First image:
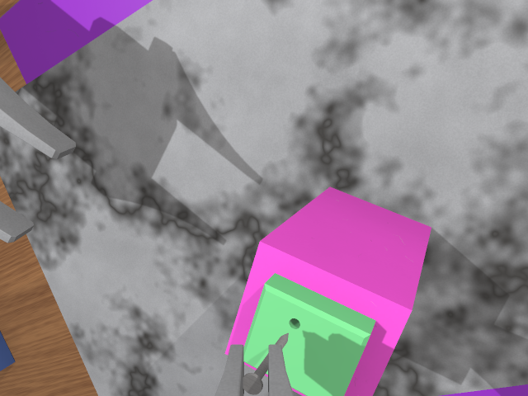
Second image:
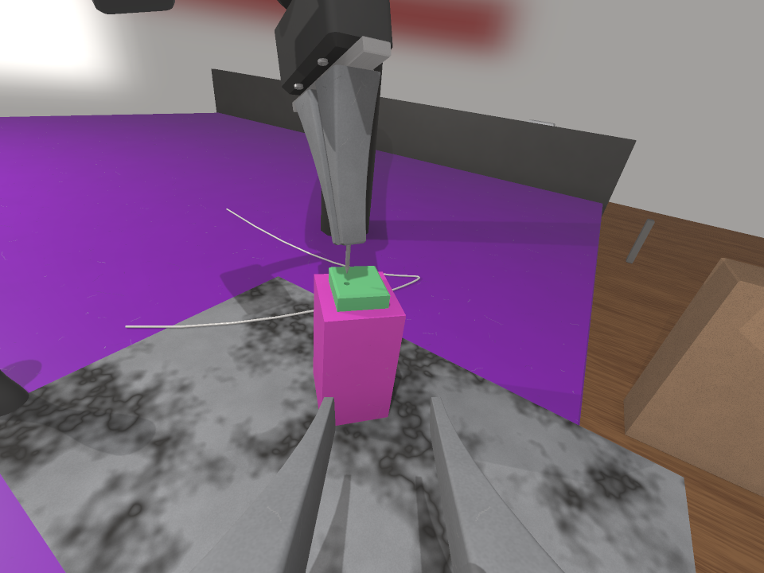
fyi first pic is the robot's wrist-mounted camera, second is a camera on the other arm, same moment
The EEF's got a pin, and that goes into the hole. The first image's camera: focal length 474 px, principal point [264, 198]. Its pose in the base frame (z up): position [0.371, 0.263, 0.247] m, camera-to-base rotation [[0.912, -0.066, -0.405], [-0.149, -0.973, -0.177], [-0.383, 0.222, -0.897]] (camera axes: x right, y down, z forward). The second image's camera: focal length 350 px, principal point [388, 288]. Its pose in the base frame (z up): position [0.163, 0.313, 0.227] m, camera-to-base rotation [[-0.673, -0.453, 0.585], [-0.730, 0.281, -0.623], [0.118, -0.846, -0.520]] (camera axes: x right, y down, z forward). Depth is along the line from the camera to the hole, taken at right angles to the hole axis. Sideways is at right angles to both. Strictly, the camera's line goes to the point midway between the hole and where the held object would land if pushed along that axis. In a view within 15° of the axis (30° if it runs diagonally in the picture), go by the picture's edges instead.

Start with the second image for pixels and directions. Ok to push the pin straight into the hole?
Yes. It's lined up and straight, so guide it straight in.
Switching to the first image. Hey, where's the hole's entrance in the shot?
[294, 323]
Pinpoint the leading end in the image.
[288, 333]
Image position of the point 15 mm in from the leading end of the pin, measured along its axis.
[270, 357]
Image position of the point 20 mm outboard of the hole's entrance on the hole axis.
[272, 354]
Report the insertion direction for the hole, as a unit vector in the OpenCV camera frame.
[0.38, -0.22, 0.90]
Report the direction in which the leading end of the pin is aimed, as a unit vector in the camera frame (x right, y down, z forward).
[0.38, -0.22, 0.90]
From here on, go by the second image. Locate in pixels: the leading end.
[346, 273]
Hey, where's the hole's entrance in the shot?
[346, 283]
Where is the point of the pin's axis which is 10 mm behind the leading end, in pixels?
[347, 259]
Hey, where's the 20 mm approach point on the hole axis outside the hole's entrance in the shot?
[348, 255]
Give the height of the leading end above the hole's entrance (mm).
7.4
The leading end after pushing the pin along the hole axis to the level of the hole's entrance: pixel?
[346, 283]
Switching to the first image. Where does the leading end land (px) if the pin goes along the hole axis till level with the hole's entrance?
[295, 322]
